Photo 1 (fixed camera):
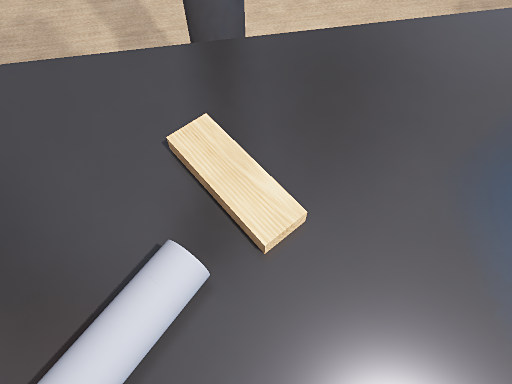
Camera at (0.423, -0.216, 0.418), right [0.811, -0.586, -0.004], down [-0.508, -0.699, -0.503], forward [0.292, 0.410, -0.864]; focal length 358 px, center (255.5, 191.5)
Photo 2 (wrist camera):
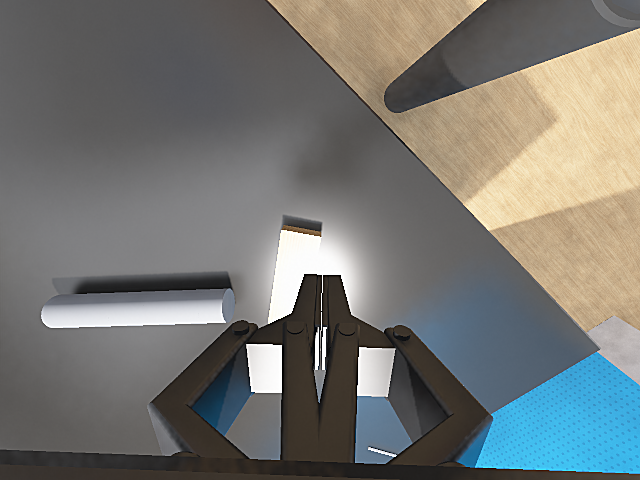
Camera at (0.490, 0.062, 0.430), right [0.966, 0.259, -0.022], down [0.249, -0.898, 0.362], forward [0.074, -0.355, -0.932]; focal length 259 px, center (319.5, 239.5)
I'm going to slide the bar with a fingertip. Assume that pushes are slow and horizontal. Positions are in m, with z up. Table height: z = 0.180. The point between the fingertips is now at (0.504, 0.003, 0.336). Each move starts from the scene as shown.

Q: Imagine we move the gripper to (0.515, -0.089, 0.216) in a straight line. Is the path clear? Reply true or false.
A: true

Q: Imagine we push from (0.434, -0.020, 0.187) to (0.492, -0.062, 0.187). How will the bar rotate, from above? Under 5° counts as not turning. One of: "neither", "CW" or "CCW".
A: CW

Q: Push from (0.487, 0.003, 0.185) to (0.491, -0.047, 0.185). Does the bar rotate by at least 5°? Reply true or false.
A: false

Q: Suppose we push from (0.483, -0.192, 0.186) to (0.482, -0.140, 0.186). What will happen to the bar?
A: It slides along with almost no turn.

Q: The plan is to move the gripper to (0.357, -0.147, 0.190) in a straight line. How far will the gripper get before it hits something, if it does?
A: About 0.217 m

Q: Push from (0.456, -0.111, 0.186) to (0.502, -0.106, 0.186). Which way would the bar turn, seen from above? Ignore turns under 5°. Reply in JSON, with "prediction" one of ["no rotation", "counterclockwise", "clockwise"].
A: {"prediction": "counterclockwise"}

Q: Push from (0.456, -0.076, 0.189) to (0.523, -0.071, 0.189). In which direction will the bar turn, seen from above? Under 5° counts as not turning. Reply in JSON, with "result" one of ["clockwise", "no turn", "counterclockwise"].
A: {"result": "clockwise"}

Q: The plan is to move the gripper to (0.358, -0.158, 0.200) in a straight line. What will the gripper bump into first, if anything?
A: The rod

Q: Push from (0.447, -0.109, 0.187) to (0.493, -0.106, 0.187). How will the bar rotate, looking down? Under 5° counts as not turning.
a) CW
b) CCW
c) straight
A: b

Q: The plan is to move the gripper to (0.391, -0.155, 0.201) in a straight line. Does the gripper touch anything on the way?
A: Yes.

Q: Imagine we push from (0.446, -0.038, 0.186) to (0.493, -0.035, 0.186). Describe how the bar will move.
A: It slides, and turns clockwise by about 25° (seen from above).

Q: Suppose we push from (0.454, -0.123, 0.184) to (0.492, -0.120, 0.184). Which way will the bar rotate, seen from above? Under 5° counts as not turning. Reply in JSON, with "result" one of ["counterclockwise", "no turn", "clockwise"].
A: {"result": "counterclockwise"}
